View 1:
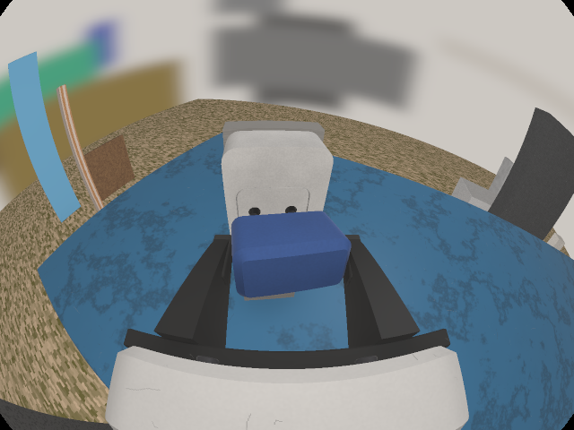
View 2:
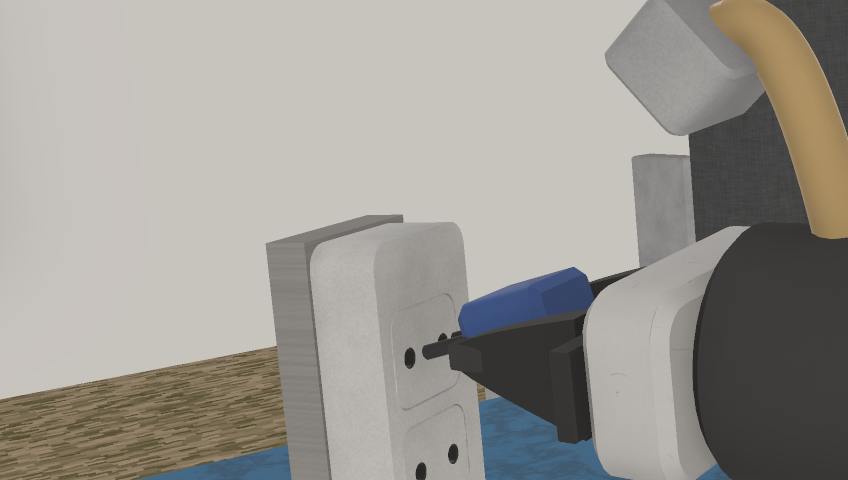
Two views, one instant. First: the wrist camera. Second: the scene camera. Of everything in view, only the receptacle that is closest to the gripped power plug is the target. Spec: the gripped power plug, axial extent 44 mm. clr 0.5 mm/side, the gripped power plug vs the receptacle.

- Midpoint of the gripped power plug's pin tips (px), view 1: (272, 215)
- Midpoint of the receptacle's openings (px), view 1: (272, 211)
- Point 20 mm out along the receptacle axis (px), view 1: (277, 239)
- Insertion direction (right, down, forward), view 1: [-0.14, -0.65, 0.74]
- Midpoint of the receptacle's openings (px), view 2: (426, 350)
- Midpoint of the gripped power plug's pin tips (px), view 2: (439, 346)
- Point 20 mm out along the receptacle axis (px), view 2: (485, 353)
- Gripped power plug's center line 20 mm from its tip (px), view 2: (497, 330)
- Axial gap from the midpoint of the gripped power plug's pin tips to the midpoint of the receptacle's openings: 5.2 mm
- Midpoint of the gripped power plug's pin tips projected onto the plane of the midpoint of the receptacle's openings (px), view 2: (424, 345)
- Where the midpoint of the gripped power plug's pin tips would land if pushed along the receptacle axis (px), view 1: (271, 208)

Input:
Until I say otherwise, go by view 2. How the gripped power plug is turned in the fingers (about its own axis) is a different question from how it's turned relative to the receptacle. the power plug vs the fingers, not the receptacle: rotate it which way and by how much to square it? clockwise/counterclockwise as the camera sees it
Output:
counterclockwise, 2.4°

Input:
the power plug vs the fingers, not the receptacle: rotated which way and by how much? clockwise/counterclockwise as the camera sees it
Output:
clockwise, 2.4°

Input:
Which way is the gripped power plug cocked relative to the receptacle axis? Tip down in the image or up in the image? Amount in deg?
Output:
15.1° down

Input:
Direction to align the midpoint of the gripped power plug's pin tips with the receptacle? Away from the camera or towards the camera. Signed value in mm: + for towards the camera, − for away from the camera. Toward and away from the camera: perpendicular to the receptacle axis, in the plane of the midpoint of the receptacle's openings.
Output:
-1.2
